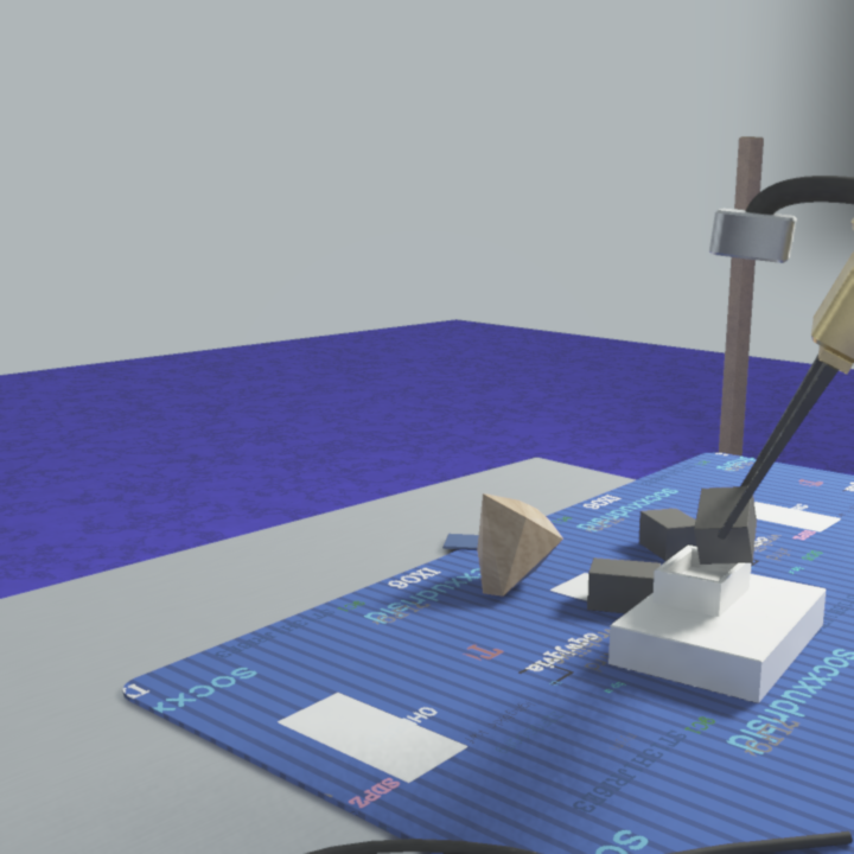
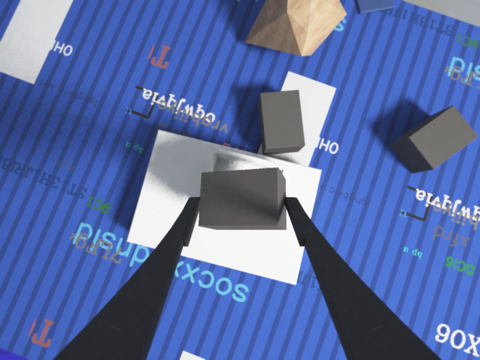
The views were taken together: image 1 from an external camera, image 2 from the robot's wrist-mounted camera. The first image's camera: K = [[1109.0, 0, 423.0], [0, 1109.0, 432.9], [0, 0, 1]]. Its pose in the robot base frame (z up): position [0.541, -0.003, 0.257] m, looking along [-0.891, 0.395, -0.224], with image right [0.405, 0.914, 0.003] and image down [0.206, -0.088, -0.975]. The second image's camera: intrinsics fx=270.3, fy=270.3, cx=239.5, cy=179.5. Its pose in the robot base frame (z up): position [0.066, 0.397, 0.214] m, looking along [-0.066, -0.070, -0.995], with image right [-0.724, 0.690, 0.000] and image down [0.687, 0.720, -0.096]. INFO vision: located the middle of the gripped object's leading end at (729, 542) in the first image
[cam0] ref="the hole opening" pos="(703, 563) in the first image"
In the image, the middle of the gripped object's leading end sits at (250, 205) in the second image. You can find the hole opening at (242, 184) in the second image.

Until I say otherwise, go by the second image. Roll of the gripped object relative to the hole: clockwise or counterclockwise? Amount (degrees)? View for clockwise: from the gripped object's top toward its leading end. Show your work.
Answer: Across its leading end, its midline runs from (250, 229) to (251, 181)
Matched to the hole, that would run from (244, 228) to (256, 182)
So it's rolled about 14° counterclockwise
Final answer: counterclockwise, 14°
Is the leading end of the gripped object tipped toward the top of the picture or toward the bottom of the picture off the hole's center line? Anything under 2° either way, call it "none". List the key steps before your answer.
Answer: Leading end at (250, 205)
20 mm back along its center line: (240, 198)
If it were straight, that would be at (252, 204)
The difference has a component of 6.1 px toward the top of the picture
At about 1.95 px/mm, that's 6.1 / 1.95 = 3.1 mm
Its top leans asin(3.1 / 20) = 9° that way, so its leading end points toward the bottom of the picture
Final answer: down
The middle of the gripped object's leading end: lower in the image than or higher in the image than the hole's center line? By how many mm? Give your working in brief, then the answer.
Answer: Leading end at (250, 205), hole at (242, 184)
Gap along the axis ≈ 12.8 mm
Pushed straight in, it lands at (249, 205)
Its miss has a component of 20.3 px toward the bottom of the picture
Scale that way ≈ 1.58 px/mm
Offset = 20.3 / 1.58 = 12.8 mm
Final answer: lower, 12.8 mm
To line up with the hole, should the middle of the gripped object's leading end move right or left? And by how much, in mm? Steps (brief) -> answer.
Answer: Leading end at (250, 205), hole at (242, 184)
Gap along the axis ≈ 12.8 mm
Pushed straight in, it lands at (249, 205)
Its miss has a component of 7.1 px right
Scale that way ≈ 1.58 px/mm
Offset = 7.1 / 1.58 = 4.5 mm
Final answer: left, 4.5 mm
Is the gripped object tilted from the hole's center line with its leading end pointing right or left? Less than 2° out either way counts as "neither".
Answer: right
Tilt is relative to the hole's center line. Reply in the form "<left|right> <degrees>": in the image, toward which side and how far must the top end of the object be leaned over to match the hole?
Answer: right 18
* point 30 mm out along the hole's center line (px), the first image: (706, 513)
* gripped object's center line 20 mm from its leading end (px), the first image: (724, 513)
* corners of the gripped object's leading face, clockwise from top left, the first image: (707, 522), (756, 521), (752, 563), (700, 564)
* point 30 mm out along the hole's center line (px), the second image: (243, 180)
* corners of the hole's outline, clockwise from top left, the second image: (215, 153), (281, 169), (270, 216), (203, 199)
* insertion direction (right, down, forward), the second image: [0.00, 0.10, 1.00]
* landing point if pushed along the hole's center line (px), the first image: (727, 563)
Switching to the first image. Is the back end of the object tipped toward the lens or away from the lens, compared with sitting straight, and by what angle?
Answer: Toward the lens, 18°
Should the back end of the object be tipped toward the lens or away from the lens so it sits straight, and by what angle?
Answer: Away from the lens, 18°
